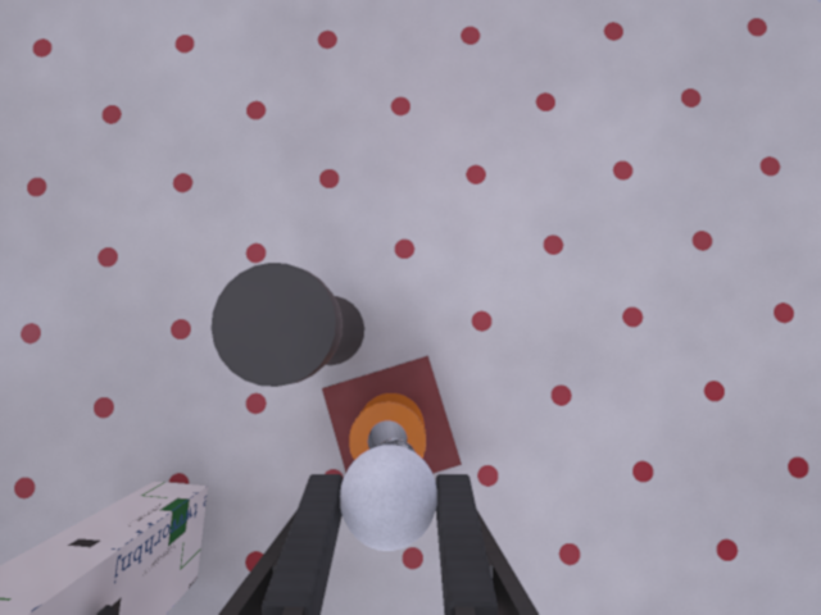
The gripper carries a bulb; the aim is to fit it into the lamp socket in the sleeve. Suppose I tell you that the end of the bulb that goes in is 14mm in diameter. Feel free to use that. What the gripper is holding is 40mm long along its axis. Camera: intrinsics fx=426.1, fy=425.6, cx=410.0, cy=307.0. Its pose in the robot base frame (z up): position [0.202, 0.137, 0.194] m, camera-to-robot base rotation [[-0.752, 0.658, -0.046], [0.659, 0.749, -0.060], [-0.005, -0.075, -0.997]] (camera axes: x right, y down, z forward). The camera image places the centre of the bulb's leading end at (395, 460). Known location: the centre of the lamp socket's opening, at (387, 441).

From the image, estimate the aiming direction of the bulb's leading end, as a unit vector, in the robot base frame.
[-0.01, 0.00, -1.00]

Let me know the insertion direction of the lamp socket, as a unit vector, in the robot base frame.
[0.00, 0.00, -1.00]

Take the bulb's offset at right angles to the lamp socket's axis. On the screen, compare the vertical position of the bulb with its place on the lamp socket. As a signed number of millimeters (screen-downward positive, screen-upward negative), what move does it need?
+0.8 mm

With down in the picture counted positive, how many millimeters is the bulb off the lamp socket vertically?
-0.8 mm

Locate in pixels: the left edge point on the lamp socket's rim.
(367, 441)

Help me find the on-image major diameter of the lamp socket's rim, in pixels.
41 px

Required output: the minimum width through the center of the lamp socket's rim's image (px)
39 px

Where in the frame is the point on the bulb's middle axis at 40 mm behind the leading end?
(385, 515)

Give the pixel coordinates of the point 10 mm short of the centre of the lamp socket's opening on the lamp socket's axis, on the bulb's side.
(385, 447)

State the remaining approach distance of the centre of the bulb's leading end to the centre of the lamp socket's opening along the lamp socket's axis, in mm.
Hard to tell from nearly end-on: roughly 14 to 32 mm. A side view would help.

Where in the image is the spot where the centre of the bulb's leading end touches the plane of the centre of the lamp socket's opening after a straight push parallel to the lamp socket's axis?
(398, 438)

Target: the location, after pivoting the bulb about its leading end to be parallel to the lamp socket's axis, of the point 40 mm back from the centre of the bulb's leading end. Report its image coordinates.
(387, 514)

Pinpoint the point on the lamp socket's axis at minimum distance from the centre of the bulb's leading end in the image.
(382, 463)
